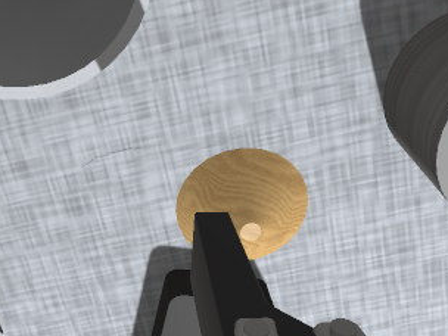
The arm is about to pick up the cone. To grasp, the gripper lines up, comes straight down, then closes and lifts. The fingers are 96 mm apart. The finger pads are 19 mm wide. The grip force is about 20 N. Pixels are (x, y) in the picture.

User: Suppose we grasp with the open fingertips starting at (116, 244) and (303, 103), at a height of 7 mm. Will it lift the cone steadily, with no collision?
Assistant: No
